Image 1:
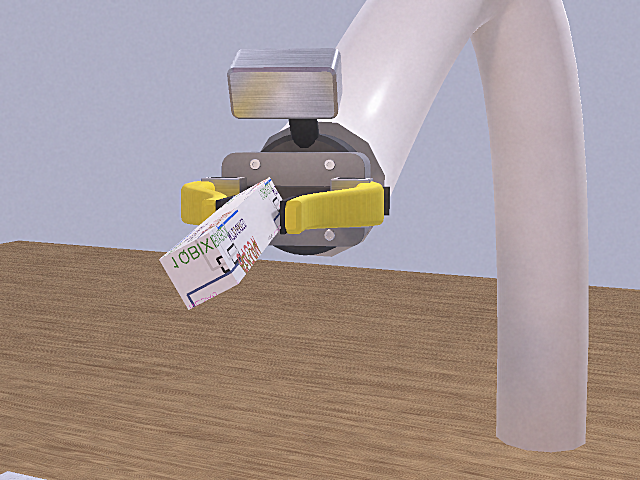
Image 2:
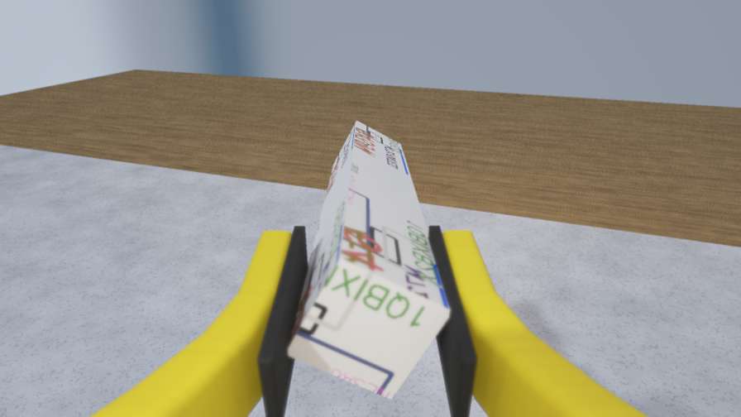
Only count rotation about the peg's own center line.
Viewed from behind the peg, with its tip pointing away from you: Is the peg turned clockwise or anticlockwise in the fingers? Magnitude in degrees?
clockwise, 28°

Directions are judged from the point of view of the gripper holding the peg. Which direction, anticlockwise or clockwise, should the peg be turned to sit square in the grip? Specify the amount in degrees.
anticlockwise, 28°

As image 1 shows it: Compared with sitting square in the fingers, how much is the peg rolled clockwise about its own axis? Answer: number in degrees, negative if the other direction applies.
-28

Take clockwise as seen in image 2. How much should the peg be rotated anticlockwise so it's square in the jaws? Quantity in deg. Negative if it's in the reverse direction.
+28
